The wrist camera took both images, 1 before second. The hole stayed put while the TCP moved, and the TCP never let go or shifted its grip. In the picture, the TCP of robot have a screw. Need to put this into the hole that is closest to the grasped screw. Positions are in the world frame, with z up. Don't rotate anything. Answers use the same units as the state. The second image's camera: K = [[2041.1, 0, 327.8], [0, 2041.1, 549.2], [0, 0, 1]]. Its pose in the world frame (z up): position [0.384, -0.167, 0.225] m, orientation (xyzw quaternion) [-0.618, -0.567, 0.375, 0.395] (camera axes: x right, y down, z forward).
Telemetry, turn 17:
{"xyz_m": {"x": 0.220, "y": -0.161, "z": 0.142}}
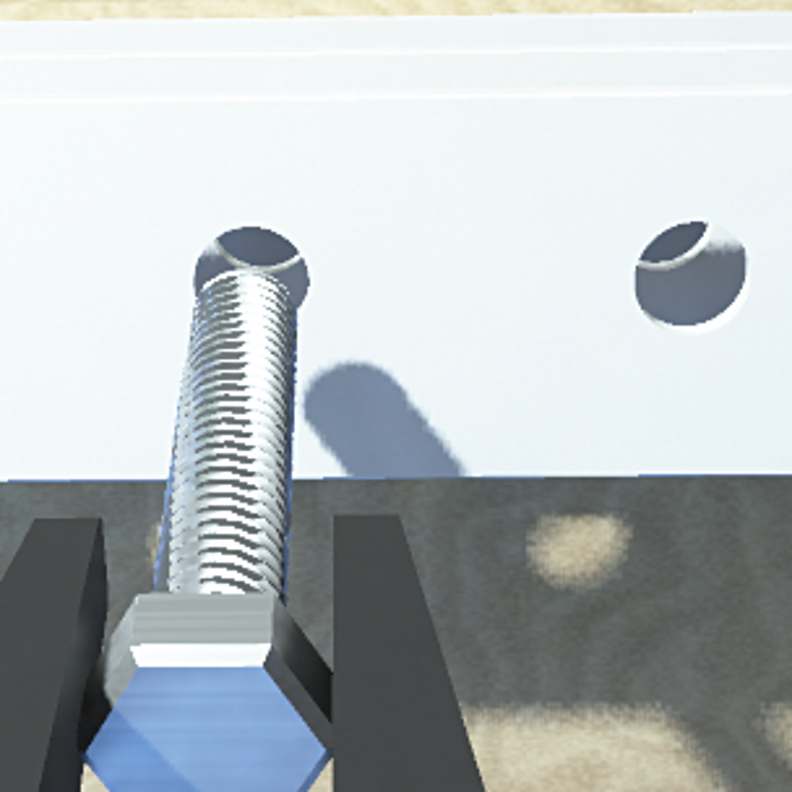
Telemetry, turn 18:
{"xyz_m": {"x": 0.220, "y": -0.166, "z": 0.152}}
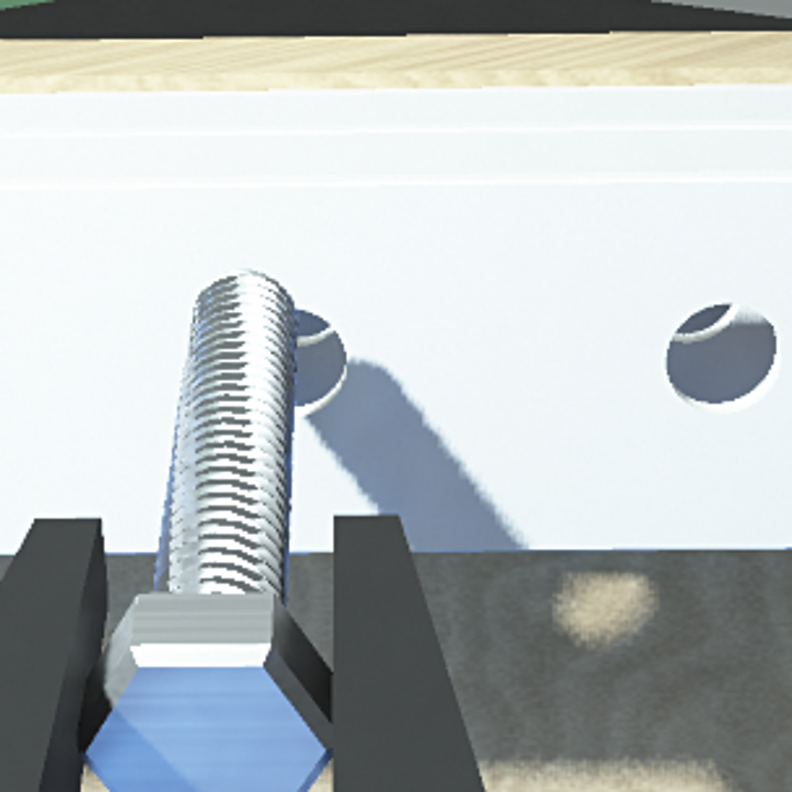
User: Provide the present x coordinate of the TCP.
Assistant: 0.220 m
